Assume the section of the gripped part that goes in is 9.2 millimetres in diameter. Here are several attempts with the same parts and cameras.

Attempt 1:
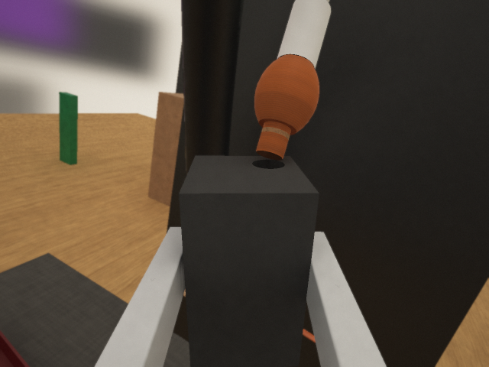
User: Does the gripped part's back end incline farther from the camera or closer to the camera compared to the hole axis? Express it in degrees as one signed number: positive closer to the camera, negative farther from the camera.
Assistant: -29
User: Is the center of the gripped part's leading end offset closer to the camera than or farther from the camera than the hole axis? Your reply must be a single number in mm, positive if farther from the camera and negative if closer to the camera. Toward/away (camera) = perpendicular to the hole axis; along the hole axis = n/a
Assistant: +1.6
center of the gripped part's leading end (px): [269, 155]
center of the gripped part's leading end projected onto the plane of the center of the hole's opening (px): [268, 162]
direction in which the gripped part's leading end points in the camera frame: [-0.28, 0.95, -0.12]

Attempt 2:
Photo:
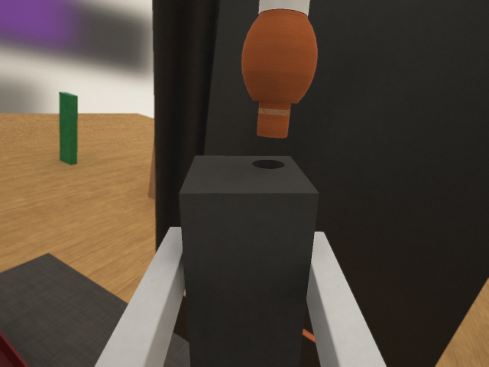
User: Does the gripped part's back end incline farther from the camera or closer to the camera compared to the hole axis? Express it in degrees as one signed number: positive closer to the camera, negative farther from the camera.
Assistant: -5
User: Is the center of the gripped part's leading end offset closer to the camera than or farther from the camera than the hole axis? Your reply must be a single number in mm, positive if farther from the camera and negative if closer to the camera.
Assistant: -2.8
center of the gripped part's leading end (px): [271, 135]
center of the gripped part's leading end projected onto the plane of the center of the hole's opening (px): [270, 166]
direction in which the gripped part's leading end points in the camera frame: [-0.07, 0.96, 0.27]

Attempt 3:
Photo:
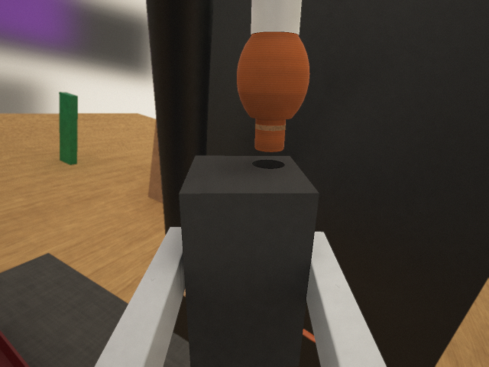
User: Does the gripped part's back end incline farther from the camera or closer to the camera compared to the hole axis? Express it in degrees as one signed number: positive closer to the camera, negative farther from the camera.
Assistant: 0
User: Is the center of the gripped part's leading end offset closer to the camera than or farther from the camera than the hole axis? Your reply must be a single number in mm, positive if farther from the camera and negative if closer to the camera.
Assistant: 0.0
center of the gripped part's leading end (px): [269, 148]
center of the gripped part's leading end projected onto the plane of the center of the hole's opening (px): [268, 163]
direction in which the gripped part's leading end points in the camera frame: [-0.02, 0.94, 0.35]

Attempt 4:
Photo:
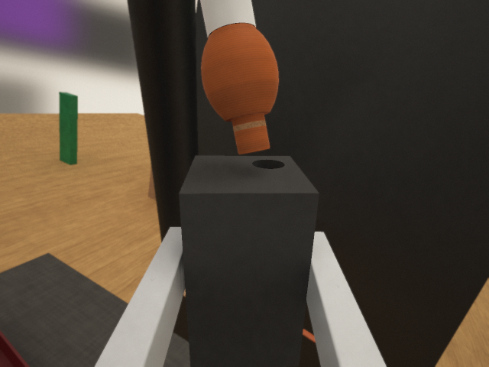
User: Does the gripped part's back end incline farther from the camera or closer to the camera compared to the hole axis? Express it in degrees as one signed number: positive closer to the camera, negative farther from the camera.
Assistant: -12
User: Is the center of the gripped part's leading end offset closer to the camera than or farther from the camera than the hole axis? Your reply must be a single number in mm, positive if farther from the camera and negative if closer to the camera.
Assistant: -9.3
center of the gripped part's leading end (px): [254, 151]
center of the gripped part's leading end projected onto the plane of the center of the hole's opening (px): [253, 172]
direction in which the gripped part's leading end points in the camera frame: [0.19, 0.97, 0.13]

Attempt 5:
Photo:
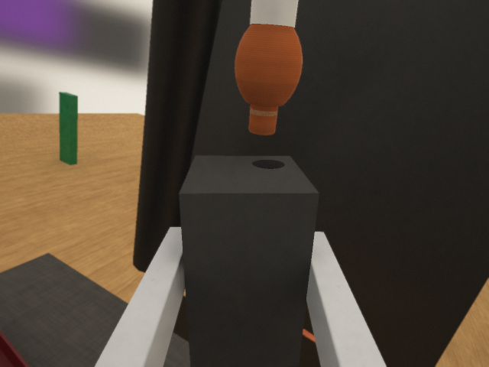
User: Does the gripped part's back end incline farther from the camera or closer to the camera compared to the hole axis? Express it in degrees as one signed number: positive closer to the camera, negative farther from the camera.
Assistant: +6
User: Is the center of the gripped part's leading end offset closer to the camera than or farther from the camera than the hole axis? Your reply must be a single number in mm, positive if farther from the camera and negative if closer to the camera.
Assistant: +10.2
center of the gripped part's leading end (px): [261, 131]
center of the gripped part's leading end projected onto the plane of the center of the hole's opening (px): [260, 155]
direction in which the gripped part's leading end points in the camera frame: [-0.07, 0.89, 0.44]

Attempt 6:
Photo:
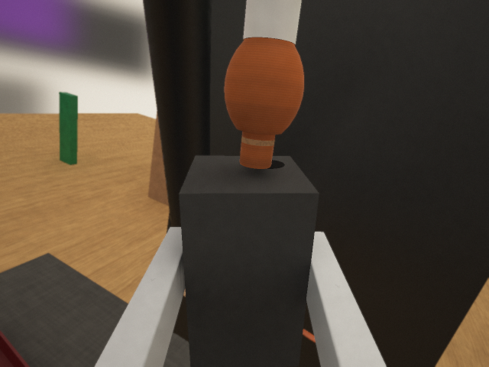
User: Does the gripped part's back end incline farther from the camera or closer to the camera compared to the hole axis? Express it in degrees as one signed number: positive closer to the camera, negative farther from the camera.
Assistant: -3
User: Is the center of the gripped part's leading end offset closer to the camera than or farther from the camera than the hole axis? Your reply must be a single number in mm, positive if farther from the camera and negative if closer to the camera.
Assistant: -9.7
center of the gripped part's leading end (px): [255, 164]
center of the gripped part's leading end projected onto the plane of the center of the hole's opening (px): [254, 172]
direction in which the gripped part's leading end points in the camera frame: [-0.10, 0.95, 0.30]

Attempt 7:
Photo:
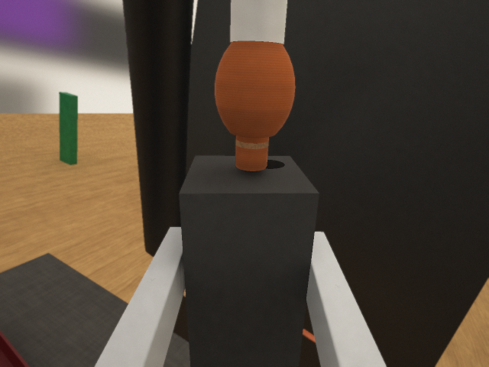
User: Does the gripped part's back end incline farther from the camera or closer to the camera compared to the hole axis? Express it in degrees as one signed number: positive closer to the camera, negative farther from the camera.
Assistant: +2
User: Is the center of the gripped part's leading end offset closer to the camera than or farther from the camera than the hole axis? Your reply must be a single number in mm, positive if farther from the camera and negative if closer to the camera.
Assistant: -9.3
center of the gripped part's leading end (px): [251, 166]
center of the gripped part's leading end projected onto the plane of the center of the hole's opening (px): [250, 172]
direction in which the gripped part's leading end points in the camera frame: [-0.04, 0.93, 0.37]

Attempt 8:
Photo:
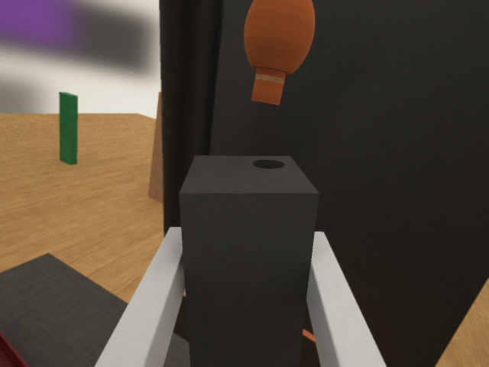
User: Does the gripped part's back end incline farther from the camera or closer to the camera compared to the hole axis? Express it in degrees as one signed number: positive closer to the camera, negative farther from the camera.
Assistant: -4
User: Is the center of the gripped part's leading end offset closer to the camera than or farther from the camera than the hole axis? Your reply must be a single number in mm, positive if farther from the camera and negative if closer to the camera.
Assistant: +7.2
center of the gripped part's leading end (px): [265, 102]
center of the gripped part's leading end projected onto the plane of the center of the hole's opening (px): [262, 157]
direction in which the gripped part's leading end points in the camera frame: [-0.18, 0.94, 0.28]
